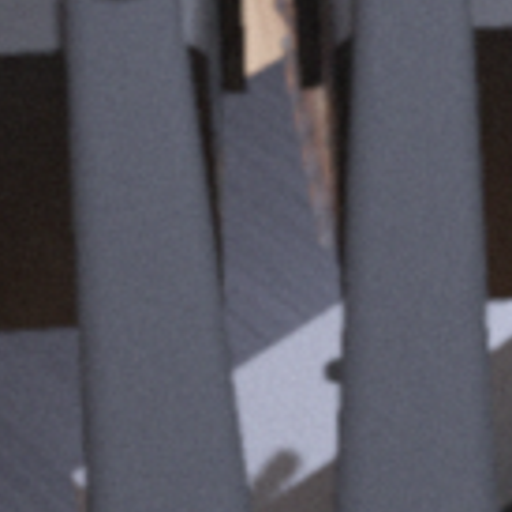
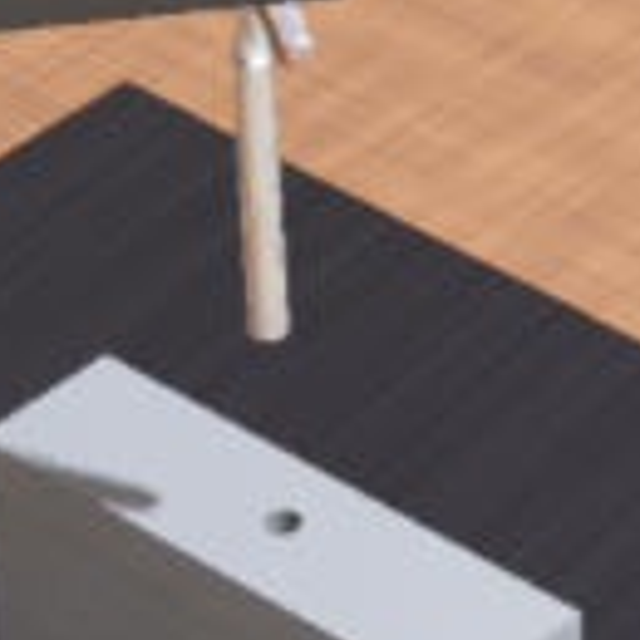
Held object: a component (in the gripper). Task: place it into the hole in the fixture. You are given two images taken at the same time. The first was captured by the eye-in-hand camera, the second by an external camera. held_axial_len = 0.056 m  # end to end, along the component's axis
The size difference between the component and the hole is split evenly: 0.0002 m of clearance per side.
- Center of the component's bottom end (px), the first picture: [336, 238]
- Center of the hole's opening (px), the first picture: [339, 371]
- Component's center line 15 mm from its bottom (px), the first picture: [313, 122]
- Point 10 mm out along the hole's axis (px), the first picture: [337, 301]
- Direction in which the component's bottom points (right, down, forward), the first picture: [0.12, 0.80, 0.59]
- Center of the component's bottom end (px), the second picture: [268, 333]
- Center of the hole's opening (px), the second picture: [283, 522]
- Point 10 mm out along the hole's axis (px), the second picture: [278, 423]
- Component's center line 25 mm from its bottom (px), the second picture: [250, 54]
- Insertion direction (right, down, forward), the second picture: [-0.03, 0.86, 0.50]
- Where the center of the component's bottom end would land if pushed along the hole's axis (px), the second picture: [277, 523]
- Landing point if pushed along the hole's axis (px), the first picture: [340, 374]
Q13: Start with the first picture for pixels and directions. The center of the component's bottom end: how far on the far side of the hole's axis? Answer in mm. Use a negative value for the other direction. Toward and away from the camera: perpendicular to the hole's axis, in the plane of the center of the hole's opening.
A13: -0.5
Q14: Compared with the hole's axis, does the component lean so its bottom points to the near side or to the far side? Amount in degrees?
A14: 0°
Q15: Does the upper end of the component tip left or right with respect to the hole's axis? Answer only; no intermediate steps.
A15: Left
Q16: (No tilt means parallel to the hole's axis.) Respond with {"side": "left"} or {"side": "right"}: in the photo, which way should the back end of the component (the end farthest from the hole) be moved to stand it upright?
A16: {"side": "right"}
